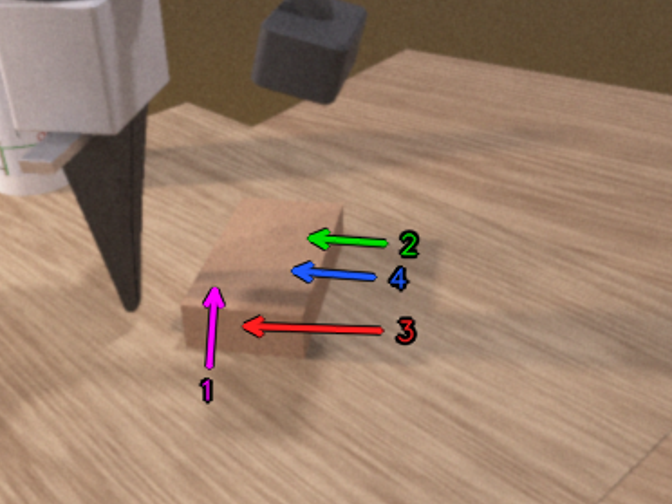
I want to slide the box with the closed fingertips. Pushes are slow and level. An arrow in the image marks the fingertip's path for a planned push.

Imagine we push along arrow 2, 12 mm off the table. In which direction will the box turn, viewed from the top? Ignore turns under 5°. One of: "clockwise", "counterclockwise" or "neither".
counterclockwise
